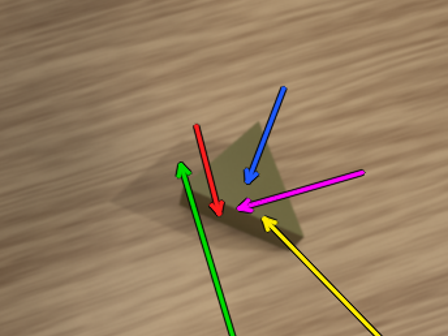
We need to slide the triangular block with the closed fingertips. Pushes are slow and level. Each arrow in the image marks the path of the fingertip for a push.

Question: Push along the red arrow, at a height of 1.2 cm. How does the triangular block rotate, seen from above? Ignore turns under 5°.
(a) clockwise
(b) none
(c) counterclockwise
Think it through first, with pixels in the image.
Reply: The push goes from [196, 126] to [219, 213].
In the image, it goes mostly down.
The center of mass is at [243, 189].
The push's line passes left of the center of mass.
Pushing down, left of the center of mass, turns it counterclockwise.
Answer: c
